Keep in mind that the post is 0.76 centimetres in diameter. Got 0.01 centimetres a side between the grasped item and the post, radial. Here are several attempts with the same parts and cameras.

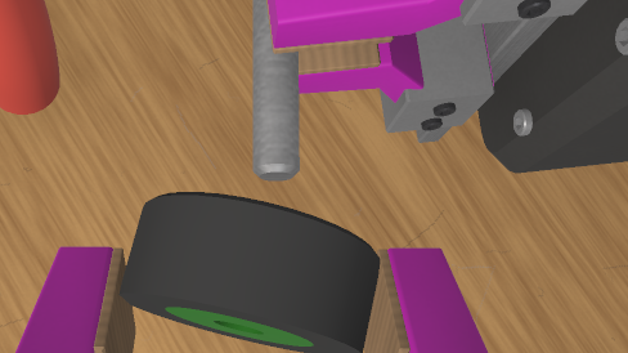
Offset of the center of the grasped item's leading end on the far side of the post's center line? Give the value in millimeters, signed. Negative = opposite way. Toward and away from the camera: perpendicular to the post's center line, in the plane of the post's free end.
-3.2
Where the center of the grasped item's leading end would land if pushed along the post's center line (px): [261, 171]

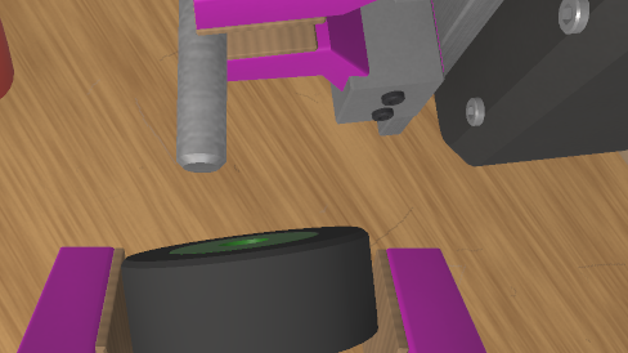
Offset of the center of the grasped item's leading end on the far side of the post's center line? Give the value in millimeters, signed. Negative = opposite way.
1.8
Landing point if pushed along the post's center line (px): [243, 171]

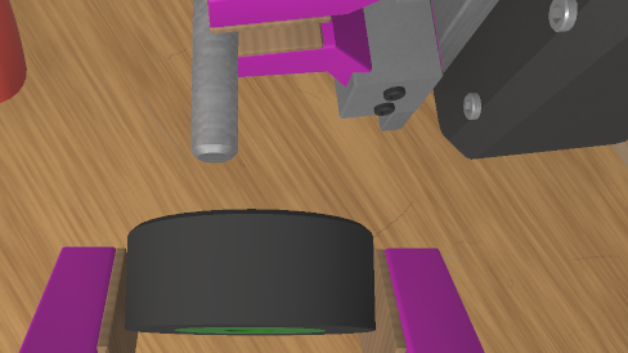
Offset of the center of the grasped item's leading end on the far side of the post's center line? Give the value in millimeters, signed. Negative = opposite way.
-2.2
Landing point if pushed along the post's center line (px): [250, 153]

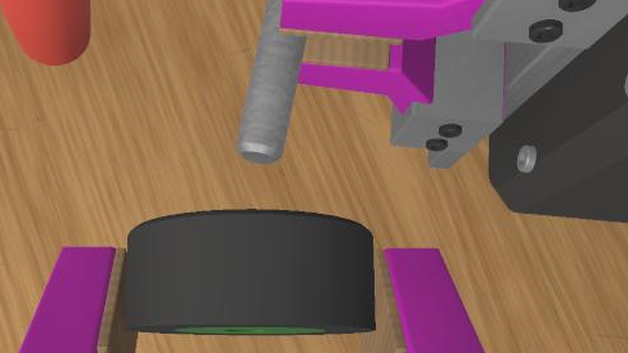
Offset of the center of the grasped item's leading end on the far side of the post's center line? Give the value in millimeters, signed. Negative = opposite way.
-0.5
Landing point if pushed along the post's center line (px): [266, 158]
